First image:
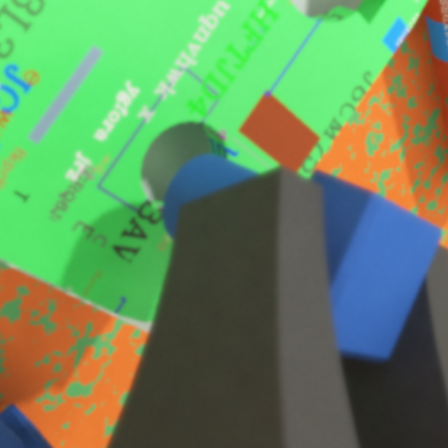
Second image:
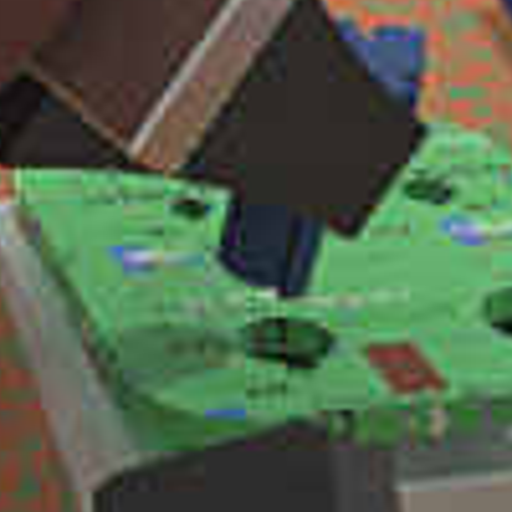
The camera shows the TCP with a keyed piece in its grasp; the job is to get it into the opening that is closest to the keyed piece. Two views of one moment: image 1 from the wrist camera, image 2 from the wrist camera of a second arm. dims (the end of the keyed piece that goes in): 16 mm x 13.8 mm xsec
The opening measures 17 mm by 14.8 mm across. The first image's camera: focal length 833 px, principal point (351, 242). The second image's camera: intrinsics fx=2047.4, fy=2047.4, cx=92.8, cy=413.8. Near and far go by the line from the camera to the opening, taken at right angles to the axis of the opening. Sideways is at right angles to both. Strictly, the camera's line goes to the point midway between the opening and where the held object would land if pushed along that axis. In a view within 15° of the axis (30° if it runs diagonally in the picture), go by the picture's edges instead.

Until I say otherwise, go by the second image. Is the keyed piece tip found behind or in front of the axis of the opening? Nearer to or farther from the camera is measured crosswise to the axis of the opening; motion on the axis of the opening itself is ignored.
Behind
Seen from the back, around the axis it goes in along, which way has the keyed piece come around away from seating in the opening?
Counterclockwise
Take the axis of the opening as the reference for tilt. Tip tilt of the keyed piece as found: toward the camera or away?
As found, the tip is tilted 8° away from the camera.
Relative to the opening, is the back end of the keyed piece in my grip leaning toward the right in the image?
Yes
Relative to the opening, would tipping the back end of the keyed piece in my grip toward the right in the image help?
No
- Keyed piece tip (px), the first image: (200, 200)
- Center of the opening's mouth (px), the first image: (185, 168)
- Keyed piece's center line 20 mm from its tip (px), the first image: (305, 249)
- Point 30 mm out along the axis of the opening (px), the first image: (297, 241)
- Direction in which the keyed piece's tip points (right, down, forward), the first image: [-0.78, -0.35, 0.53]
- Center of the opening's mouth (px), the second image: (283, 339)
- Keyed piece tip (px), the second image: (264, 261)
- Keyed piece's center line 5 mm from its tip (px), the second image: (272, 232)
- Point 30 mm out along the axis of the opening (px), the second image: (297, 139)
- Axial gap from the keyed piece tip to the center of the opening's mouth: 0.011 m
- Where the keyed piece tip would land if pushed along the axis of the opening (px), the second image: (259, 333)
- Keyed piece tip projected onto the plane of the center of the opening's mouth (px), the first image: (164, 175)
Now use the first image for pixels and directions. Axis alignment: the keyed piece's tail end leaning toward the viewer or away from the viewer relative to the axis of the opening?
Away
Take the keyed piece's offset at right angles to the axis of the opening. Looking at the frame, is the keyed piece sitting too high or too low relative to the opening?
Too low
